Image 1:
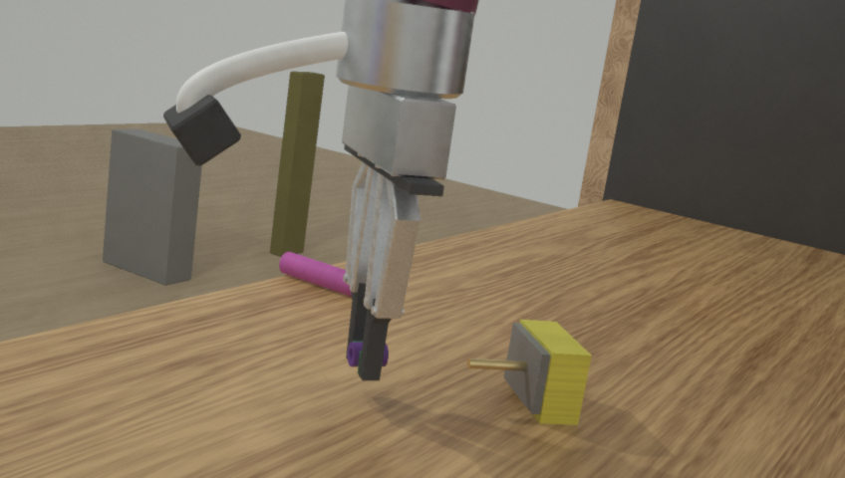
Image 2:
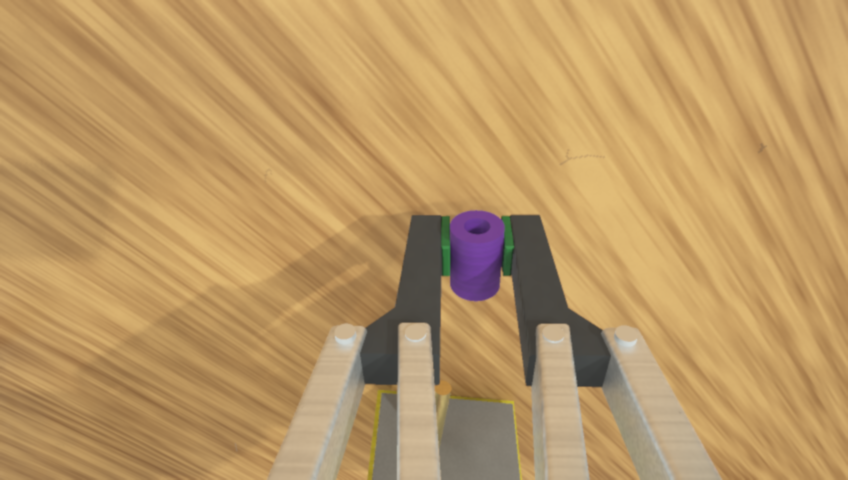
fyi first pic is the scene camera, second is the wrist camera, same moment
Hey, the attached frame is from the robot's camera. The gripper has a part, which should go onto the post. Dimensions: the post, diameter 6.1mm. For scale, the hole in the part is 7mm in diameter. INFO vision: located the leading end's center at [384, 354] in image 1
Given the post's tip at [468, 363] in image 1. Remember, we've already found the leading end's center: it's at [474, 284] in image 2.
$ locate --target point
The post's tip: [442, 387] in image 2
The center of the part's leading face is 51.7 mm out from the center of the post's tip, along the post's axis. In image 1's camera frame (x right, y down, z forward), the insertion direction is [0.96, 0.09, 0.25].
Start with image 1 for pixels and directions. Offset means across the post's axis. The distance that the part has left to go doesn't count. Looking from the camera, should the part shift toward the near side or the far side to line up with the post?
Near side

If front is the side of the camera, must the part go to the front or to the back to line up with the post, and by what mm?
To the front, 2.9 mm.

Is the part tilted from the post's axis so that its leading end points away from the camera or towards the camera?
away

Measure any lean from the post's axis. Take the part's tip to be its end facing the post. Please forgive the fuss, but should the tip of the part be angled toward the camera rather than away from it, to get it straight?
Yes
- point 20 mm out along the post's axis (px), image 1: [437, 361]
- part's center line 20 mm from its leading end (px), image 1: [352, 354]
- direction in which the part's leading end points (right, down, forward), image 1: [0.93, 0.05, 0.36]
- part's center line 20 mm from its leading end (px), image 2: [477, 229]
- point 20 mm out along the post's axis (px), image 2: [449, 350]
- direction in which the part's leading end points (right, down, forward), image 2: [0.03, 0.78, 0.63]
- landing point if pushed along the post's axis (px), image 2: [452, 391]
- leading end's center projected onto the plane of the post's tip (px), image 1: [467, 359]
